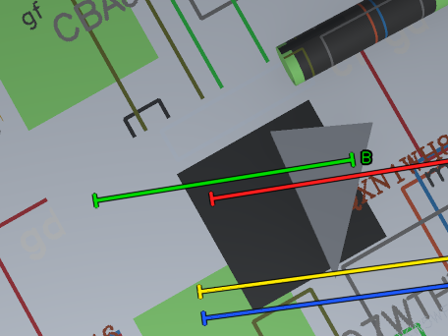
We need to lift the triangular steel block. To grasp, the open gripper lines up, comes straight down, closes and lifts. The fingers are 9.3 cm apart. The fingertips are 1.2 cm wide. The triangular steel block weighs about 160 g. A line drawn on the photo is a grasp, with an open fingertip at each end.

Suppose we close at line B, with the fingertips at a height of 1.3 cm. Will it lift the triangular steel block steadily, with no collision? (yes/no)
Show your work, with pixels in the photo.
Open fingertips: (95, 200) and (352, 159)
Way in: a finger hits the triangular steel block at (367, 143).
Answer: no
